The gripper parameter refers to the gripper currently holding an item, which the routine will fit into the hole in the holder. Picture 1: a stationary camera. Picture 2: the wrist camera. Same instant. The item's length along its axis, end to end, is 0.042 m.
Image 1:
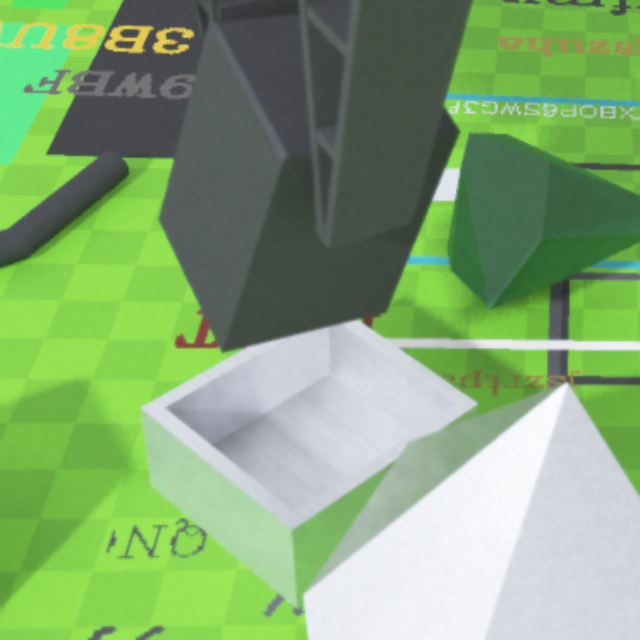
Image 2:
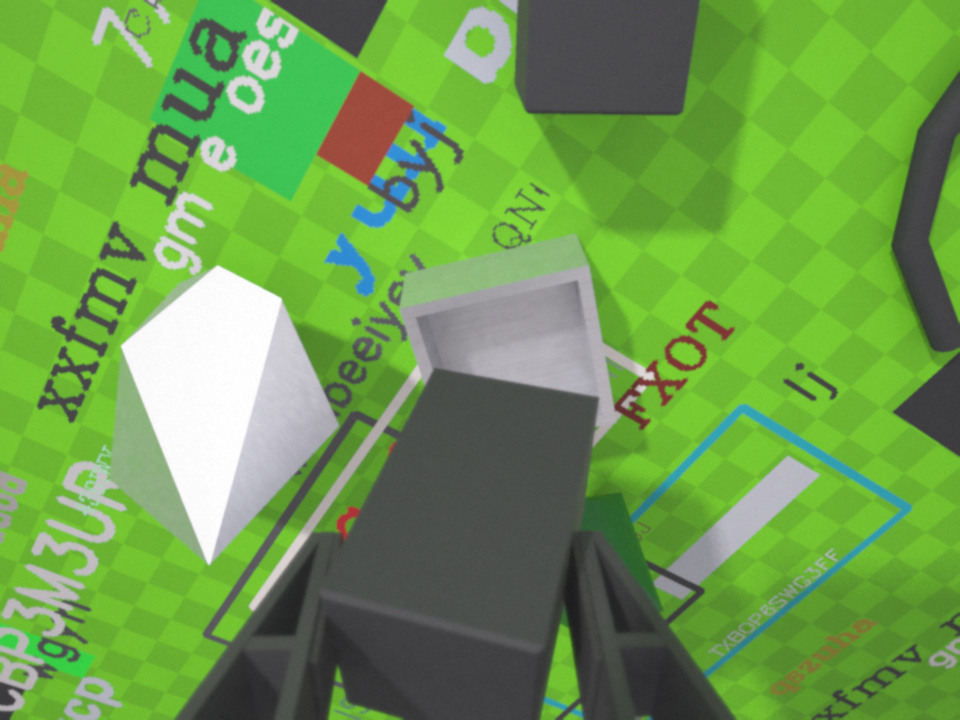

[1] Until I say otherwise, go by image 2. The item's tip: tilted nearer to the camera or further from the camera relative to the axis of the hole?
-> nearer
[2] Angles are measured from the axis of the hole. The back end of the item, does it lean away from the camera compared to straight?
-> Yes
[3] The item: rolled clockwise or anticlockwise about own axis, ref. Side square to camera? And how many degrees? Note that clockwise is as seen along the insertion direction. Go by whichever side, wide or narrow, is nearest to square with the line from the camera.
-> 11.6° anticlockwise
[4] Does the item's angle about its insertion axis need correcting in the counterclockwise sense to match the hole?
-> Yes.
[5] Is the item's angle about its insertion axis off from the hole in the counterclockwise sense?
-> No.
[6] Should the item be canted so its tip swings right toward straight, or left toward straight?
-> Left
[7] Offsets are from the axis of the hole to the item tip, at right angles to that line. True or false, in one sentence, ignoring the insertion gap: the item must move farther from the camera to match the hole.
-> True, it must move farther from the camera.
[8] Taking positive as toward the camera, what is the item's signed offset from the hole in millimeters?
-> +6 mm
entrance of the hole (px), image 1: (312, 405)
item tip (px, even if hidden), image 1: (272, 269)
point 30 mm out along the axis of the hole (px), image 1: (304, 263)
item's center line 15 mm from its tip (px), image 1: (294, 204)
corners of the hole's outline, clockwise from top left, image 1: (164, 407), (327, 314), (455, 404), (294, 511)
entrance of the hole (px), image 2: (513, 368)
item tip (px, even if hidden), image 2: (513, 439)
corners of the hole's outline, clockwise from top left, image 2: (415, 317), (577, 280), (603, 415), (456, 446)
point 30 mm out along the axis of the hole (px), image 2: (524, 457)
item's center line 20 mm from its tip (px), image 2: (480, 535)
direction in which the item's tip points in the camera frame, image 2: [0.27, -0.60, 0.75]
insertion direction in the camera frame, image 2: [-0.02, -0.50, 0.87]
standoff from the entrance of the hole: 33 mm
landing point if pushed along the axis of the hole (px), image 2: (502, 343)
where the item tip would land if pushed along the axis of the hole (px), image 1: (284, 427)
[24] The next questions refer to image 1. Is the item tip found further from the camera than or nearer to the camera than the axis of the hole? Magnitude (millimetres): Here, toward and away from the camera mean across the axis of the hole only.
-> 4 mm nearer
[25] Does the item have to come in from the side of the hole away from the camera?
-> No
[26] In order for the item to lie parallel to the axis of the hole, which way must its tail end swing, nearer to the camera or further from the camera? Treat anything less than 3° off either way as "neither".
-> further
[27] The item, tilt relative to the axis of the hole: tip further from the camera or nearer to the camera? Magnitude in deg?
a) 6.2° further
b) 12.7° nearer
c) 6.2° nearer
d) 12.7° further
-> d
